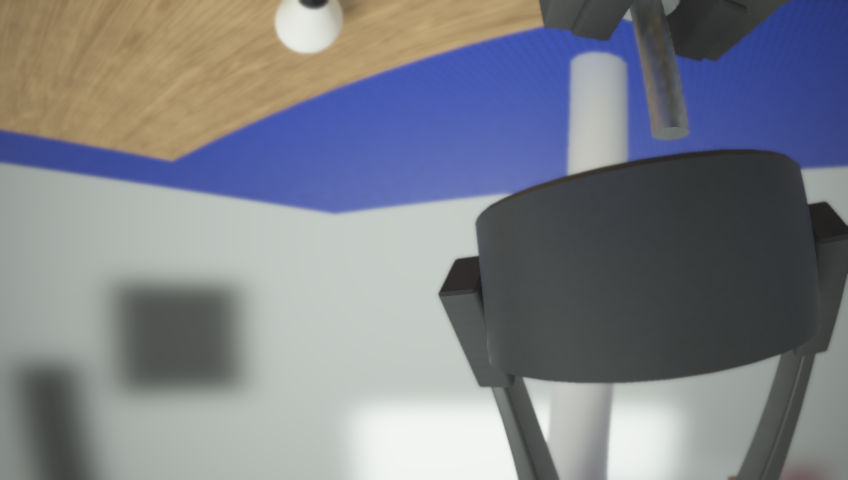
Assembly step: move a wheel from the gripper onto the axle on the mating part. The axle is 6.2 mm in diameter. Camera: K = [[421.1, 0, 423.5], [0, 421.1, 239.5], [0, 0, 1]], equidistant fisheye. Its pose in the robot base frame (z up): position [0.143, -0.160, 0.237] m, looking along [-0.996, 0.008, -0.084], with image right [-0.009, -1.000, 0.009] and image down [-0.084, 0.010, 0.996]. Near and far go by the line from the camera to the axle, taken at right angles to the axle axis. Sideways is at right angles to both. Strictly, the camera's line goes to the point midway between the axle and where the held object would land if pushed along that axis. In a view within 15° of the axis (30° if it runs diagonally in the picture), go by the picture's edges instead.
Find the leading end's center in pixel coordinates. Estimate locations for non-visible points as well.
[638, 199]

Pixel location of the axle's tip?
[670, 133]

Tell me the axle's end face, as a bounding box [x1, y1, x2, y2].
[652, 127, 689, 139]

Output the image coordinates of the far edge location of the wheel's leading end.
[644, 217]

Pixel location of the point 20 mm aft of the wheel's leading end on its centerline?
[654, 332]

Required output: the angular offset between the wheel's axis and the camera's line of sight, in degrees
81 degrees

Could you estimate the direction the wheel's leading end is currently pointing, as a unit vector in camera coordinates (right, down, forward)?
[-0.09, -0.99, 0.13]

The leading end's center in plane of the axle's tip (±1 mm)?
no

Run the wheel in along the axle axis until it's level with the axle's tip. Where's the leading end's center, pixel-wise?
[633, 135]

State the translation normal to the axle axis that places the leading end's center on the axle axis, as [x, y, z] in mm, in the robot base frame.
[2.6, -5.6, 0.1]

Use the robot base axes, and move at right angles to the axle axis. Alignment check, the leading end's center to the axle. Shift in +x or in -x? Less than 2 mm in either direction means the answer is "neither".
+x

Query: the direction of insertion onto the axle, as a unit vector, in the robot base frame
[0.00, -0.02, -1.00]

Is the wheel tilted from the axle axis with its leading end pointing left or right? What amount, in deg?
left, 6 degrees

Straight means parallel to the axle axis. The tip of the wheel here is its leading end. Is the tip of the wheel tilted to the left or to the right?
The tip is tilted to the left.

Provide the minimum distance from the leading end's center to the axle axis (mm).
6.1 mm

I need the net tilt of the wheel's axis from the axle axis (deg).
7 degrees
